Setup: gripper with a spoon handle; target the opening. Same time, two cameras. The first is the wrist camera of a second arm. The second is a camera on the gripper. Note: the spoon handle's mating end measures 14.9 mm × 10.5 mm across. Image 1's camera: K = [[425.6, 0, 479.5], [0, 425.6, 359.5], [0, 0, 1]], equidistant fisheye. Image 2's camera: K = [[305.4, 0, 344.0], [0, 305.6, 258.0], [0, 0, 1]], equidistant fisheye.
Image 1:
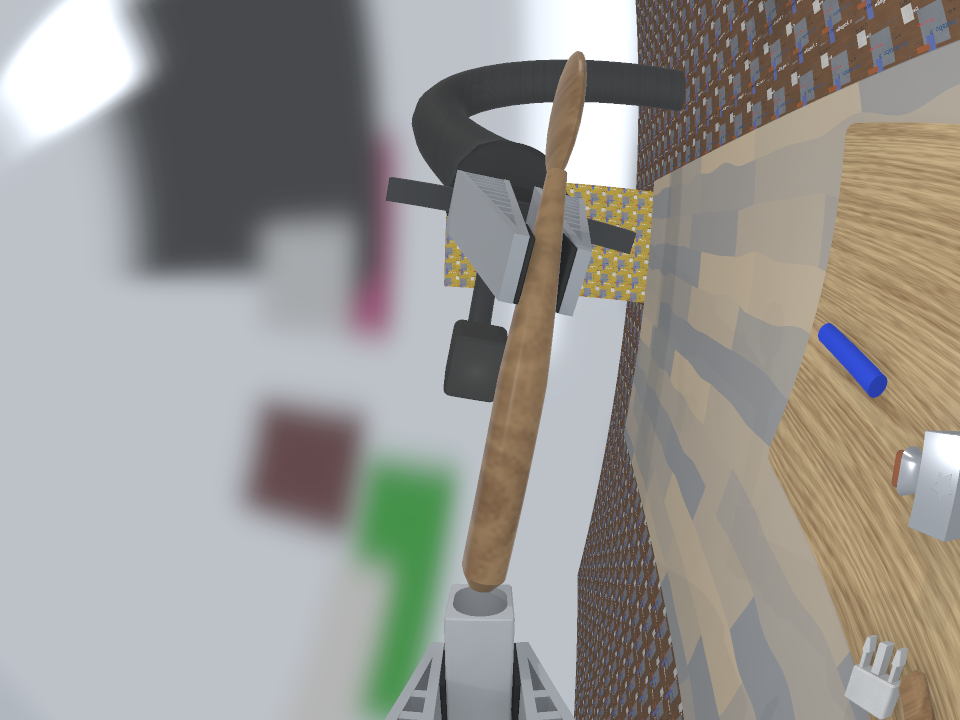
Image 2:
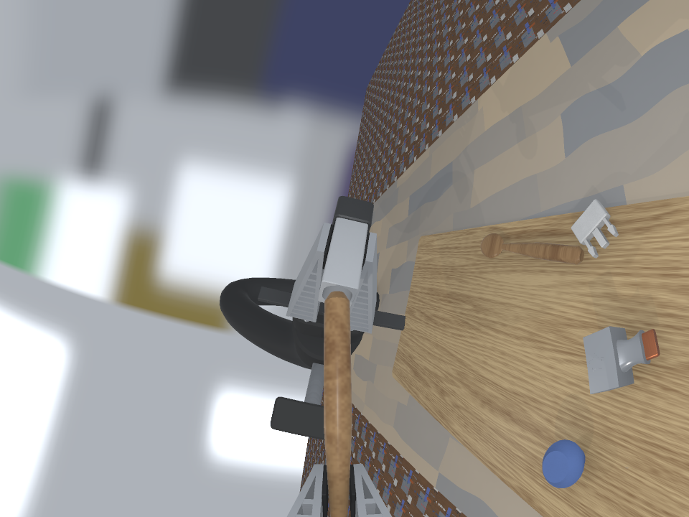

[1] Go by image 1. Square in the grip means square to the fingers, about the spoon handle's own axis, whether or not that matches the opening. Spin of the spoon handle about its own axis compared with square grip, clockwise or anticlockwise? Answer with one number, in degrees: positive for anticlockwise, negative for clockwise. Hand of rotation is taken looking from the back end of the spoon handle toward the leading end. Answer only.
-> 2
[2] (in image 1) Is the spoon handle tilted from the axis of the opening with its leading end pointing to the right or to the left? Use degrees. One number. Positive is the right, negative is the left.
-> -10
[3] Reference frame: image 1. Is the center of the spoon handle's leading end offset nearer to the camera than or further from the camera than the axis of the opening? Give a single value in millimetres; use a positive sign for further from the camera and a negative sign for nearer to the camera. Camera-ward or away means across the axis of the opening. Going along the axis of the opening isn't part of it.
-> 4.9
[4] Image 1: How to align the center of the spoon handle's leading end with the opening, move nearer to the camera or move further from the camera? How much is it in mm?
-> 4.9 mm nearer
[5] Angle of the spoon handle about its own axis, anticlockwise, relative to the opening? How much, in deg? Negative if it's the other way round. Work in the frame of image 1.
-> 10
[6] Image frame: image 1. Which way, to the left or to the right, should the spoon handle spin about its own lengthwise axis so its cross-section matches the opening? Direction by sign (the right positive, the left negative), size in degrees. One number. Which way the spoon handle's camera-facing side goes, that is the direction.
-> -10
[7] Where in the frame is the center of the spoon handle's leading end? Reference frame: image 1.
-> (480, 583)
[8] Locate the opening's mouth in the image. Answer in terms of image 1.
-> (480, 600)
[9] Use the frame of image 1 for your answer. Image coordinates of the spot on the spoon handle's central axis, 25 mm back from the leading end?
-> (499, 493)
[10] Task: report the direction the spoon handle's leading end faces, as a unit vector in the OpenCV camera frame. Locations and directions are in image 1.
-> [-0.18, 0.98, -0.02]
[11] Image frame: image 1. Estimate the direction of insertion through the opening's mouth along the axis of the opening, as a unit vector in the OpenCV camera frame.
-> [0.00, 1.00, -0.10]
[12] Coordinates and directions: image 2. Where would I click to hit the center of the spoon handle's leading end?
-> (337, 295)
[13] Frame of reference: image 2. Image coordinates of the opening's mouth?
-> (337, 295)
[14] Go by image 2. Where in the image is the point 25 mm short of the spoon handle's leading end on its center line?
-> (337, 353)
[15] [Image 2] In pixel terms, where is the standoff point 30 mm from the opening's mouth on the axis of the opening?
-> (324, 360)
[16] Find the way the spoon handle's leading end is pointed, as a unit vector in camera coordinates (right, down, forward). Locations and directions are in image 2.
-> [-0.01, -0.87, 0.49]
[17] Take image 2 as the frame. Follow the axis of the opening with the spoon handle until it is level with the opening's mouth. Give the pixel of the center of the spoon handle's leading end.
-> (338, 290)
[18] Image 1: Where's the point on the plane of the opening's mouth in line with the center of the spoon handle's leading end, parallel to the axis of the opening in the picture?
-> (480, 591)
